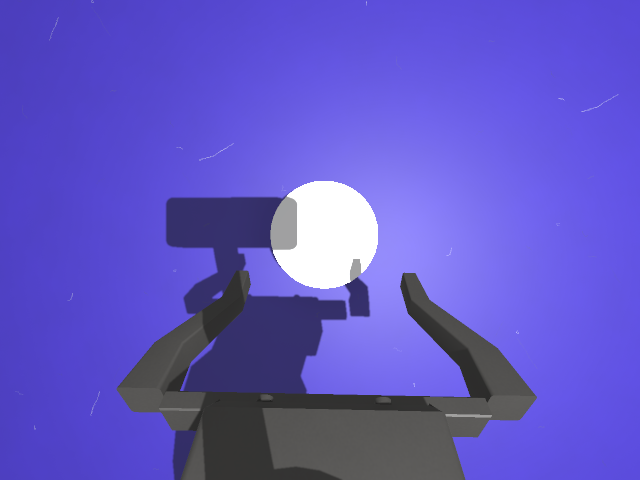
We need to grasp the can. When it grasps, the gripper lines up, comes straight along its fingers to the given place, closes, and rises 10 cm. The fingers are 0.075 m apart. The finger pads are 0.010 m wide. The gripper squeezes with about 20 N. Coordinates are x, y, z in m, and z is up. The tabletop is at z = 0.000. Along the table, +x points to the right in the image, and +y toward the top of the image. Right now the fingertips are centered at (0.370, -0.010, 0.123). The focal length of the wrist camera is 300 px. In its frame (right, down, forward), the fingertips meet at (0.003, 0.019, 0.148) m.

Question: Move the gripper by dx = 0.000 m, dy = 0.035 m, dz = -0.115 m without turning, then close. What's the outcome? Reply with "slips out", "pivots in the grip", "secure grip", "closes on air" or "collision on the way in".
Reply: collision on the way in

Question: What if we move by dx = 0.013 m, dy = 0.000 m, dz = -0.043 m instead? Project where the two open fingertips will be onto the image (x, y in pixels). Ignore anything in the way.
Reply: (287, 270) and (405, 271)

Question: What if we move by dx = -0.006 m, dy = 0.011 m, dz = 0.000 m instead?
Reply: (238, 256) and (389, 258)

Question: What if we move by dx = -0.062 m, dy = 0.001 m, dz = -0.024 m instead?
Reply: (154, 271) and (282, 273)

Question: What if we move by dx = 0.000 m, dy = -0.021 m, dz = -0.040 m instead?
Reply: (265, 304) and (385, 306)

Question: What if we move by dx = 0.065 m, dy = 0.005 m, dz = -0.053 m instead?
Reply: (366, 261) and (479, 262)

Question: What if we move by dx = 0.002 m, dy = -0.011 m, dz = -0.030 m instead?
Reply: (264, 290) and (391, 292)

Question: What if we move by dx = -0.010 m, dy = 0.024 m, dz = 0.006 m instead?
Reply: (226, 229) and (383, 231)

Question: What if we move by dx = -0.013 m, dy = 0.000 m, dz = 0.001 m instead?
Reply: (223, 278) and (375, 280)
